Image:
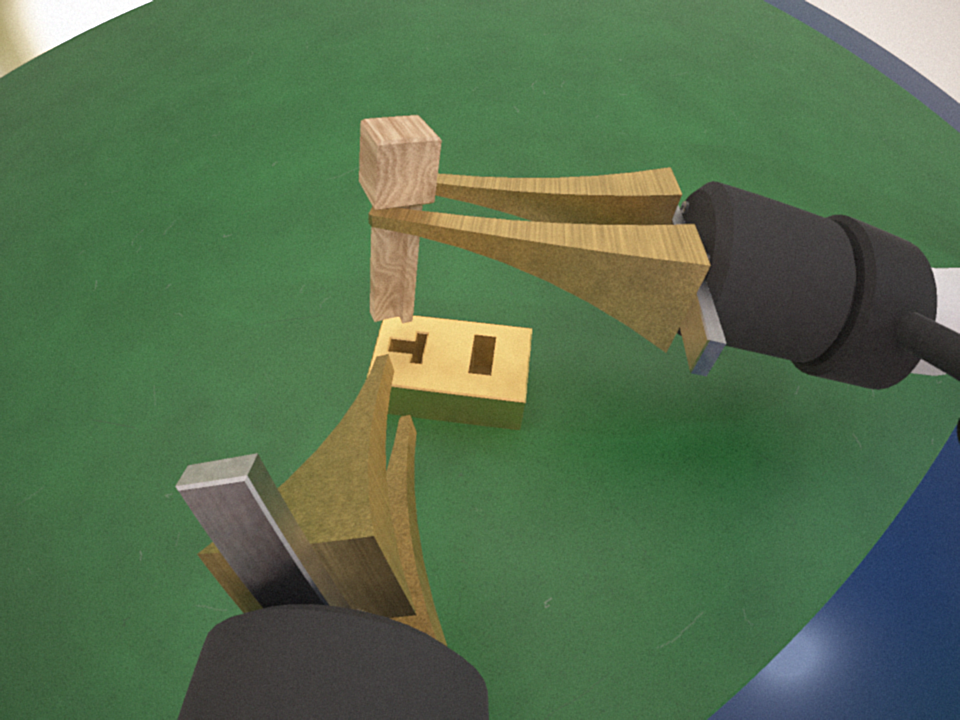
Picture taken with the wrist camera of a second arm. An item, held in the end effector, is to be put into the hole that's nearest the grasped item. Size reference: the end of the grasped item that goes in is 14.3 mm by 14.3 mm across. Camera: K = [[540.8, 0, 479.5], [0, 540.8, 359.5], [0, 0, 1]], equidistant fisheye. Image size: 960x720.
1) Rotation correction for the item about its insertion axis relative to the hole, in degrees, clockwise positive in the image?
+31

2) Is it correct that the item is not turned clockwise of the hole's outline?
Yes

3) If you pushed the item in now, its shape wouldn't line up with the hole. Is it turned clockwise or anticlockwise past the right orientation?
It's turned anticlockwise past it.

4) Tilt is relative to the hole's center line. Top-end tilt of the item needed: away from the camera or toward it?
The top end needs tilting 9° toward the camera.

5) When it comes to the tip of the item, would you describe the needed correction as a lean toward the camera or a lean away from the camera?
Away

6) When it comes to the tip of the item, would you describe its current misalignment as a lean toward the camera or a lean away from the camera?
Toward

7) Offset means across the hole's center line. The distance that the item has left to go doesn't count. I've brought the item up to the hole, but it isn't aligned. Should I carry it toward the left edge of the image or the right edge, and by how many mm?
The right edge, 4 mm

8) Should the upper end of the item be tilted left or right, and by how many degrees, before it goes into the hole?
Left, 10 degrees

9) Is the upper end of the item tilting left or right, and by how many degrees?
Right, 10 degrees

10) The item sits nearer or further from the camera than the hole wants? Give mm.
Further, 8 mm.
